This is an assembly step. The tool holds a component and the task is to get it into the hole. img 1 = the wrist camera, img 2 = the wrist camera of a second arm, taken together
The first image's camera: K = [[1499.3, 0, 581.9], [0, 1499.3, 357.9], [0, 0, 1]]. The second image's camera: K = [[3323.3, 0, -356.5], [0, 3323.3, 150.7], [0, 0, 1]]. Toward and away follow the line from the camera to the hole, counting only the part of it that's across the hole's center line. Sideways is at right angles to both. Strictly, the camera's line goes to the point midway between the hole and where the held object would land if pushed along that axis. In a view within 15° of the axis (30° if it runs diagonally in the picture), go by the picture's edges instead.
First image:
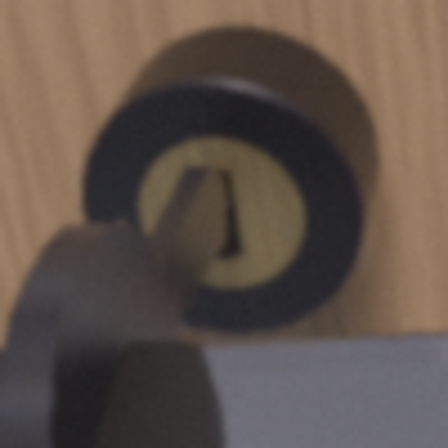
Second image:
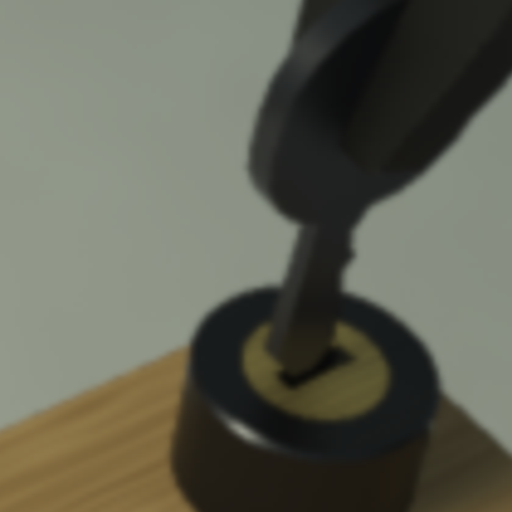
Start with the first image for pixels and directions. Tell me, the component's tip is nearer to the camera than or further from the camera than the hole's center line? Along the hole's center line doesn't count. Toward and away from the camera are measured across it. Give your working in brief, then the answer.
The first image: tip at (213, 191), hole at (222, 214)
The second image: tip at (294, 365), hole at (315, 367)
Let g be the gap along the axis, d the offset away from the first image's camera, and s the offset to the right in the first image
s ≈ -1.4 mm
In the first image it looks -1.5 mm out along the axis: 0.46 g + 0.89 d + 0.01 s = -1.5
In the second image it looks -0.3 mm out along the axis: 0.73 g + 0.22 d + 0.65 s = -0.3
Solving: g = 1.6 mm, d = -2.5 mm
Answer: Nearer
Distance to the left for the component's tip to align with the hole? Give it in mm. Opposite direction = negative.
-1.4
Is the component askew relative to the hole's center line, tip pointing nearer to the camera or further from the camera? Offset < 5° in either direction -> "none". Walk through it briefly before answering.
Tip at (213, 191)
20 mm back along its center line: (154, 321)
If it were straight, that would be at (158, 307)
The difference has a component of 14.5 px further from the camera
At about 12.07 px/mm, that's 14.5 / 12.07 = 1.2 mm
Its back end leans asin(1.2 / 20) = 3° that way, so its tip points nearer to the camera
Answer: none
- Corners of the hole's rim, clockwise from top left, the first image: (197, 170), (229, 168), (245, 257), (214, 259)
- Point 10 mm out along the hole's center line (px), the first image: (198, 269)
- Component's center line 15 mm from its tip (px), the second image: (330, 248)
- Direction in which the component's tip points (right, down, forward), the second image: [-0.09, 0.75, 0.65]
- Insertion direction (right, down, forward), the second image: [-0.03, 0.75, 0.66]
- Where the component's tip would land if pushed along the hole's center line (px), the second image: (291, 377)
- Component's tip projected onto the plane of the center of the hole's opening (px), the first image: (216, 183)
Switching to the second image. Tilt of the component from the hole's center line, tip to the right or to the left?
Left
